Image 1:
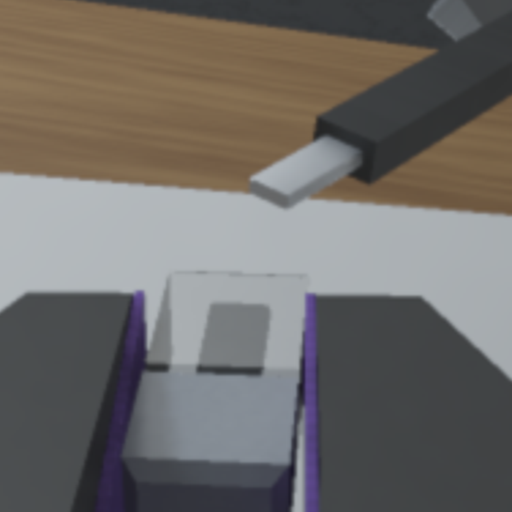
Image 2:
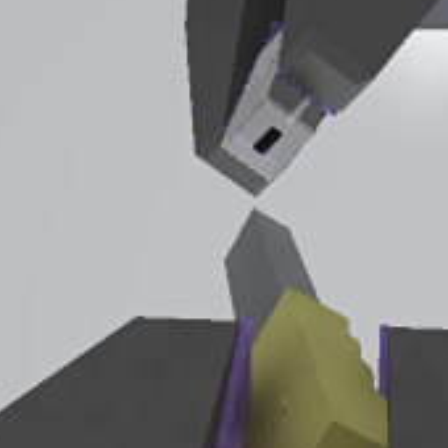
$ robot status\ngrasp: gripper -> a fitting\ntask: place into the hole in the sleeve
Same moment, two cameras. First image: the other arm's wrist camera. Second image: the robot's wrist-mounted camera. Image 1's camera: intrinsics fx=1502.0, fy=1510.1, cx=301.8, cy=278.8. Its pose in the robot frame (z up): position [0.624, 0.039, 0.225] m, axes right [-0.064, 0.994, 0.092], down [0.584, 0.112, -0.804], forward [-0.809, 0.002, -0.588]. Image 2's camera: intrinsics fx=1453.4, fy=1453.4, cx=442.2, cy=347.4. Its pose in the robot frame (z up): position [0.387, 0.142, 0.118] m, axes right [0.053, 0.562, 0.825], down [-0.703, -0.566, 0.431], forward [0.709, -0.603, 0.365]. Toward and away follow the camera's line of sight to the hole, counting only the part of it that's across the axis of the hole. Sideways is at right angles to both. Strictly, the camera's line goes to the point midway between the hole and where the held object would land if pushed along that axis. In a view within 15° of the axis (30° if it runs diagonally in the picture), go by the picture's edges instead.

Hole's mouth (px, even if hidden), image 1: (239, 313)
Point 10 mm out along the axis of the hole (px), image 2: (249, 187)
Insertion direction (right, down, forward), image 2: [0.12, -0.66, 0.74]
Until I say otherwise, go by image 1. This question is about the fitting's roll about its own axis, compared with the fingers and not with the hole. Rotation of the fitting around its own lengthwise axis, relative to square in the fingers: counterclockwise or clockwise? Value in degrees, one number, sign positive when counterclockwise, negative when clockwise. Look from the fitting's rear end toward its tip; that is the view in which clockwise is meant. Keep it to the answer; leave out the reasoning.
-29
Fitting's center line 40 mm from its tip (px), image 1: (489, 65)
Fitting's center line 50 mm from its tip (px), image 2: (284, 337)
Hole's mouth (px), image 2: (267, 140)
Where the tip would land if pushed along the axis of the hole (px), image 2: (280, 142)
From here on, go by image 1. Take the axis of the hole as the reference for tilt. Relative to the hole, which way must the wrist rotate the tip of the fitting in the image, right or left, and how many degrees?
Right, 31 degrees
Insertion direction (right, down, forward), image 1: [-0.06, 0.51, -0.86]
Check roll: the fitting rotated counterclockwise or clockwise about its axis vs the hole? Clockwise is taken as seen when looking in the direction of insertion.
Counterclockwise
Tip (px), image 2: (250, 223)
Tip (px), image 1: (268, 194)
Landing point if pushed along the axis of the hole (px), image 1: (251, 299)
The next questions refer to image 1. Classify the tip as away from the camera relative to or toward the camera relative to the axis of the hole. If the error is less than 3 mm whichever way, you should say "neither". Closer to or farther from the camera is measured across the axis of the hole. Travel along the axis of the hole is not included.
neither
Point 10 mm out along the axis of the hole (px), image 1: (251, 248)
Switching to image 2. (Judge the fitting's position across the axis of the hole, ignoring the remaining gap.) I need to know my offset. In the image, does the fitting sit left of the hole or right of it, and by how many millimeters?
Right of it, 1.6 mm
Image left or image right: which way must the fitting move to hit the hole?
Image left
